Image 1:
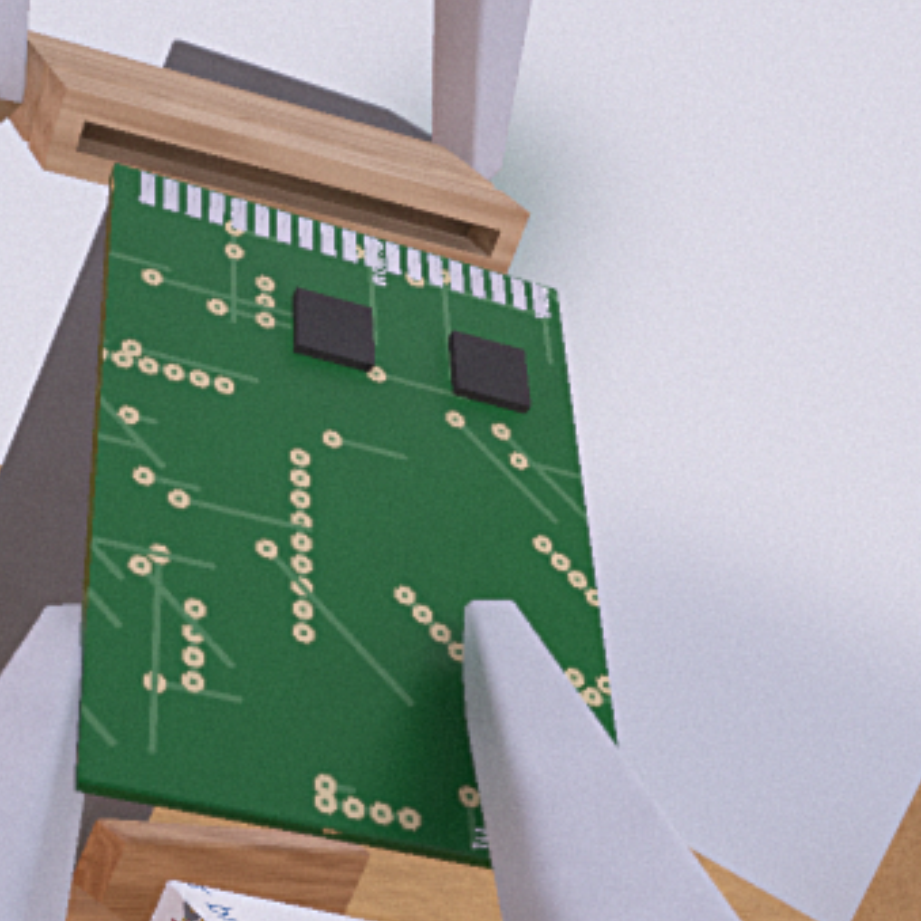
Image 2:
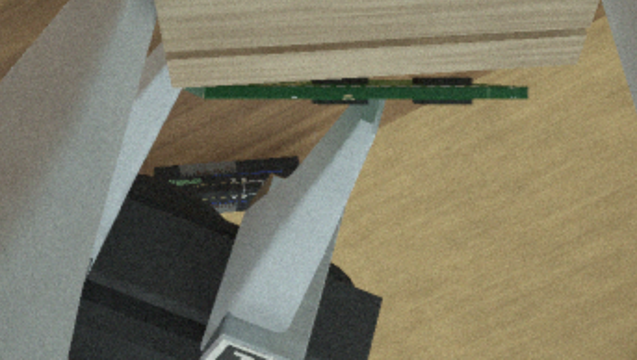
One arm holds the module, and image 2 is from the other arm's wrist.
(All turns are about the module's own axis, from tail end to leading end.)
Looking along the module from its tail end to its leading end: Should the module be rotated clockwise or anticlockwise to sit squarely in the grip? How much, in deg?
anticlockwise, 22 deg
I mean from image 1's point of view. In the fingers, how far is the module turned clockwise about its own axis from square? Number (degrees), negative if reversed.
22
